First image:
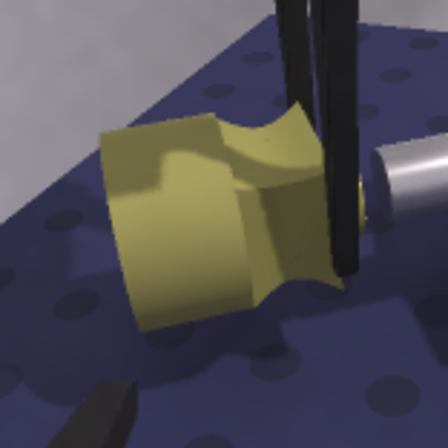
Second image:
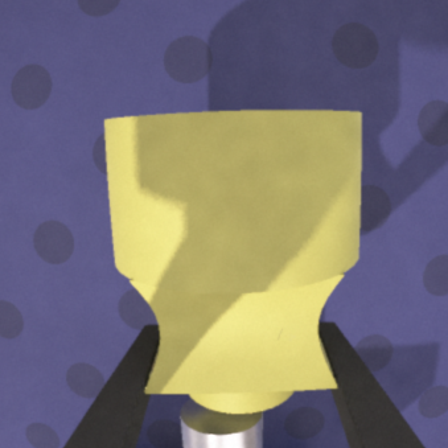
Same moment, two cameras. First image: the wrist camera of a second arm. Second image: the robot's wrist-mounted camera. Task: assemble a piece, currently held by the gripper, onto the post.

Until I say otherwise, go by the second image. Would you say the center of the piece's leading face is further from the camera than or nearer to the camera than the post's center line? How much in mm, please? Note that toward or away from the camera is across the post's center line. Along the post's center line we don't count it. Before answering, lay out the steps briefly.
The second image: leading end at (241, 382), post at (221, 411)
The first image: leading end at (351, 187), post at (381, 185)
Let g be the gap along the axis, d the offset away from the second image's camera, and s the offset to the right in the second image
s ≈ 5.0 mm
In the second image it looks 6.8 mm out along the axis: 0.83 g + 0.55 d - 0.01 s = 6.8
In the first image it looks -1.2 mm across the axis (down is positive): 0.85 d - 0.53 s = -1.2
Solving: g = 7.1 mm, d = 1.7 mm
Answer: 1.7 mm further
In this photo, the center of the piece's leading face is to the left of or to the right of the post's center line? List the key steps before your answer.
Leading end at (241, 382), post at (221, 411)
Gap along the axis ≈ 7.1 mm
Pushed straight on, it lands at (241, 407)
Its miss has a component of 20.4 px to the right
Scale that way ≈ 4.06 px/mm
Offset = 20.4 / 4.06 = 5.0 mm
Answer: Right
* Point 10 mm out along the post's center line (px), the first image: (345, 192)
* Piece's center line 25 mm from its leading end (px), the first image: (262, 204)
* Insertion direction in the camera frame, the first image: [0.97, -0.21, 0.15]
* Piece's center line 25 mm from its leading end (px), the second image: (237, 286)
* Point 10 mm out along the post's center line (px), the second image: (220, 376)
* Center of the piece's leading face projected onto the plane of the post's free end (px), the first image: (376, 181)
